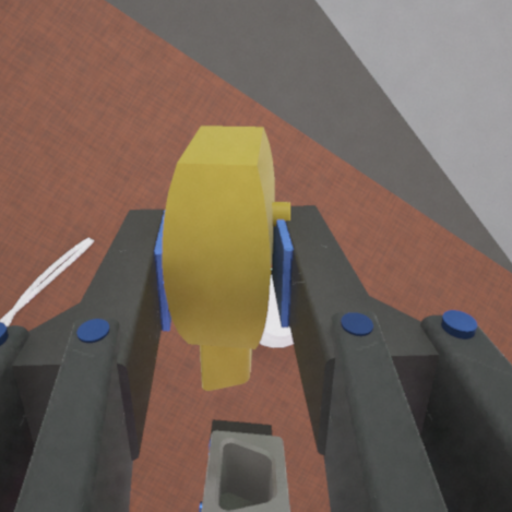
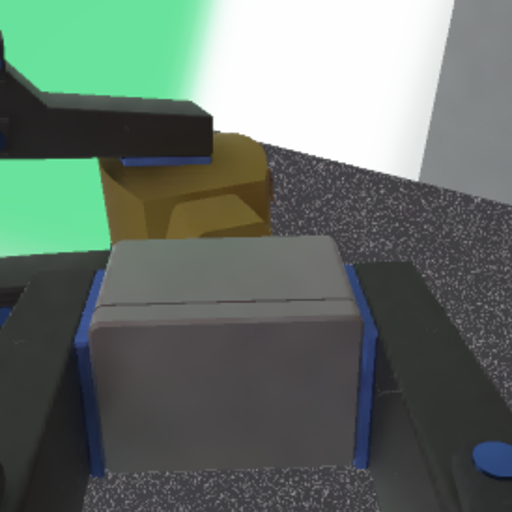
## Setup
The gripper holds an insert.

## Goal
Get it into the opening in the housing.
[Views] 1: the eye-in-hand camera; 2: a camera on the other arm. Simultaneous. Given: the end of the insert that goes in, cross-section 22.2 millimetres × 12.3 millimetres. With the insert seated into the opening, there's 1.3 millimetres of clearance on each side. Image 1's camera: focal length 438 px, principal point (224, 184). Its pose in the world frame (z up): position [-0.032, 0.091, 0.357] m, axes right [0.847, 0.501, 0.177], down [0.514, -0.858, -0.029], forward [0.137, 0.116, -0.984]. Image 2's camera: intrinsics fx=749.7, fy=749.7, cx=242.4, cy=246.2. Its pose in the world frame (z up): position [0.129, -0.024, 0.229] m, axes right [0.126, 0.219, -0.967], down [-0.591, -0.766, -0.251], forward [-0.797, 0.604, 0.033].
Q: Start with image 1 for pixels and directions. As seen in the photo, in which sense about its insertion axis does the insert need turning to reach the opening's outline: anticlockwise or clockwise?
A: anticlockwise
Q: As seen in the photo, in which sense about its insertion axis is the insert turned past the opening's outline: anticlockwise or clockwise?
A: clockwise
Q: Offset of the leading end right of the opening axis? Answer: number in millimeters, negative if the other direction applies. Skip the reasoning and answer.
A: -6.9
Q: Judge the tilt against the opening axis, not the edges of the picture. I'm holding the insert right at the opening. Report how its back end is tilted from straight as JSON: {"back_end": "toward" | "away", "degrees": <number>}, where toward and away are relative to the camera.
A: {"back_end": "toward", "degrees": 16.1}
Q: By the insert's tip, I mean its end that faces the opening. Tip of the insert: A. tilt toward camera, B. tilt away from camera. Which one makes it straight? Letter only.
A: A
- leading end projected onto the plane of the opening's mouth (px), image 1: (223, 465)
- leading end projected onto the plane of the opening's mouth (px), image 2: (238, 343)
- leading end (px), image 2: (234, 255)
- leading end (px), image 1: (229, 361)
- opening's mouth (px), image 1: (246, 472)
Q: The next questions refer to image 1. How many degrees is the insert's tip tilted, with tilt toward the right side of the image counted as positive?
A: 3.0°
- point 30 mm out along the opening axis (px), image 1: (253, 374)
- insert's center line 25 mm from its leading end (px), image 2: (201, 215)
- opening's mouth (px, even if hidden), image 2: (226, 305)
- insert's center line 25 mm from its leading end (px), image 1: (228, 288)
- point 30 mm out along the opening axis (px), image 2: (224, 227)
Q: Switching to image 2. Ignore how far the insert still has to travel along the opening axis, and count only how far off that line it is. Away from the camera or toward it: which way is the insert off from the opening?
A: away
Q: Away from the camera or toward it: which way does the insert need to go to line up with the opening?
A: toward
